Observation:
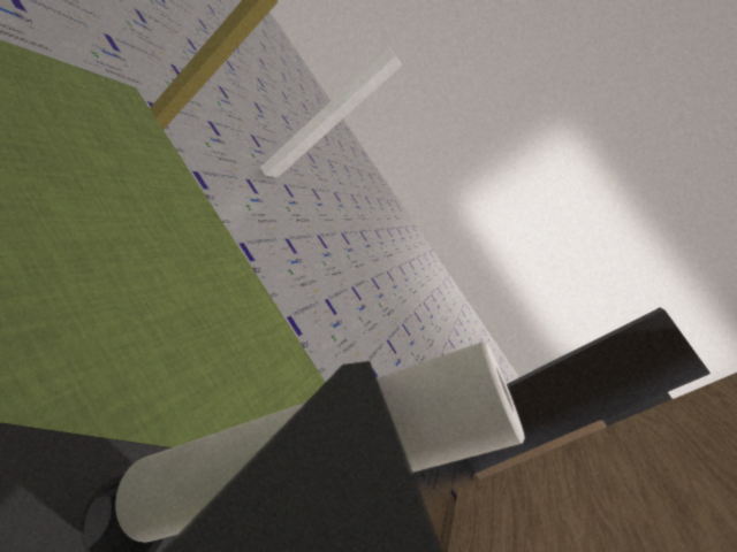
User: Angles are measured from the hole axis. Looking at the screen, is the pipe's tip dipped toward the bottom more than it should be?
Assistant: No
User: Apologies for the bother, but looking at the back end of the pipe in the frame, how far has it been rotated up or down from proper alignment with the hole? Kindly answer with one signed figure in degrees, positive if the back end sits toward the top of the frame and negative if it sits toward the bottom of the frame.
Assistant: -10.5°
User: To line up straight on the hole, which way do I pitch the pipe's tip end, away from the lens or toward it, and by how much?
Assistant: Away from the lens, 6.5°
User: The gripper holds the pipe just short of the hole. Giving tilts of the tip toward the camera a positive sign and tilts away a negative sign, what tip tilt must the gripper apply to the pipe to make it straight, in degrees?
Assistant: -6.5°
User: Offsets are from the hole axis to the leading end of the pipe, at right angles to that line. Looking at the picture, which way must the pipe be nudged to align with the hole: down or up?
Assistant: Down
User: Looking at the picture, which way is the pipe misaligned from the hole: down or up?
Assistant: Up
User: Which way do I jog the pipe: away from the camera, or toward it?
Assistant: toward
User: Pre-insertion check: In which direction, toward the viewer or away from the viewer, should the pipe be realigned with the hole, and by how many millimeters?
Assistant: Toward the viewer, 1.0 mm
